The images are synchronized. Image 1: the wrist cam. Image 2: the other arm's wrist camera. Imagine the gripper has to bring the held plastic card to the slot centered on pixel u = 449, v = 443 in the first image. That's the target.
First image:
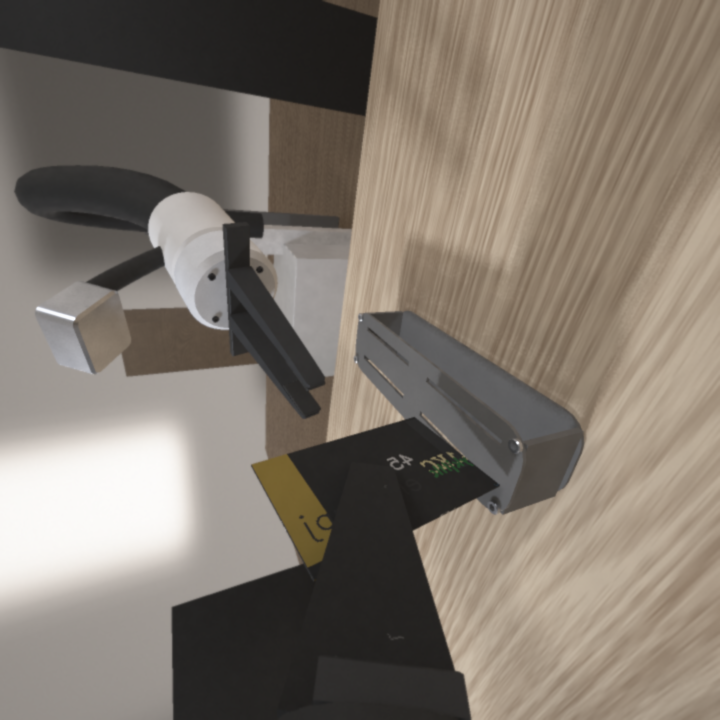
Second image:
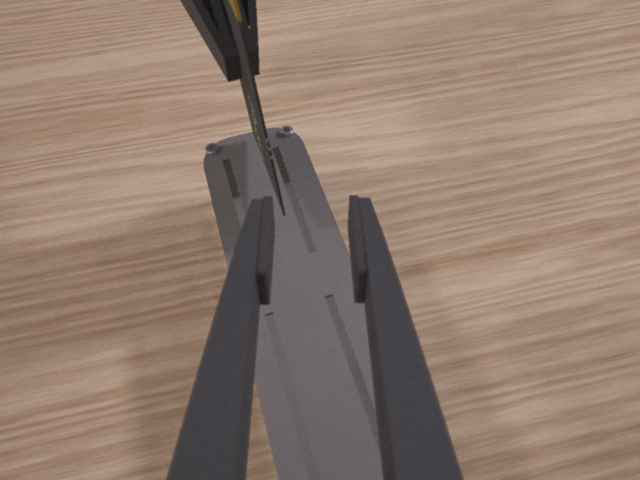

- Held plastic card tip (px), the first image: (452, 447)
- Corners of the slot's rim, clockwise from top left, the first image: (420, 410), (488, 480), (487, 485), (419, 415)
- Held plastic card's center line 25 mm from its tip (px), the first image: (412, 462)
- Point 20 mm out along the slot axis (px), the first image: (416, 451)
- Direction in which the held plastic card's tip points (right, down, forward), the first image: [0.83, -0.14, 0.54]
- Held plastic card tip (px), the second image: (268, 171)
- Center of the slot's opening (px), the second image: (292, 195)
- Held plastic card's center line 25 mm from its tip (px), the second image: (255, 118)
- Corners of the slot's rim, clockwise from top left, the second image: (271, 148), (278, 146), (316, 251), (309, 253)
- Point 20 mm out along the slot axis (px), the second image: (288, 162)
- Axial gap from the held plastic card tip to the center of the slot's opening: 7.3 mm
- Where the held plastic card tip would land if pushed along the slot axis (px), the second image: (270, 182)
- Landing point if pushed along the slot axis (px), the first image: (464, 444)
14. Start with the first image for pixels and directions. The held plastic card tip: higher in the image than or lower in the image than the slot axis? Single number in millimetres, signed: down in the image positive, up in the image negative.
+2.0
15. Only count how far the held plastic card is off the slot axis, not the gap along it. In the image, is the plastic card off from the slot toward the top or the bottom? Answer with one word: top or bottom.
bottom
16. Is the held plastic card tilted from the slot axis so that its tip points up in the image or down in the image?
Up
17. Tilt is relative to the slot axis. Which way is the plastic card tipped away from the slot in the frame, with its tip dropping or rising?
rising
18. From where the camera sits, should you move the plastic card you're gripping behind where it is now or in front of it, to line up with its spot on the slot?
Behind
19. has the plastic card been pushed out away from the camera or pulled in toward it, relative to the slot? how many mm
pulled in toward the camera, 11.7 mm
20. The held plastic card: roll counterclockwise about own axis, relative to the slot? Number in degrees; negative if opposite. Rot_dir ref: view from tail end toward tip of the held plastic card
0
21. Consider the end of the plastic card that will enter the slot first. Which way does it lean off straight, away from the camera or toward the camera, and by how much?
Away from the camera, 8°
